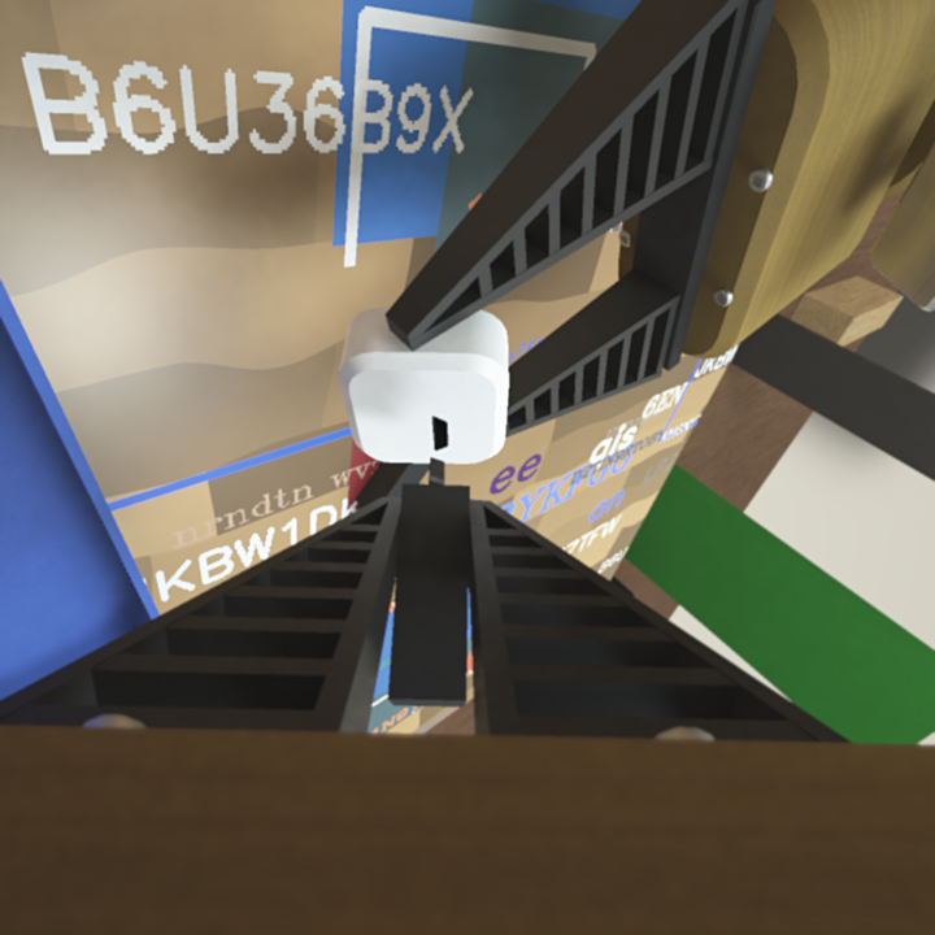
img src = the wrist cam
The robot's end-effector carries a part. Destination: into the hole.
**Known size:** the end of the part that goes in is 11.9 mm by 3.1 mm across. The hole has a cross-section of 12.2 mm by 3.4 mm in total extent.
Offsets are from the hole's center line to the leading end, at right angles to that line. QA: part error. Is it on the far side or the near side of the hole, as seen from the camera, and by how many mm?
Near side, 2.7 mm

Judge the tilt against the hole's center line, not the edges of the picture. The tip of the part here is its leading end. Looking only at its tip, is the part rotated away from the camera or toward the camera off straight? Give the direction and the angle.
Toward the camera, 10°
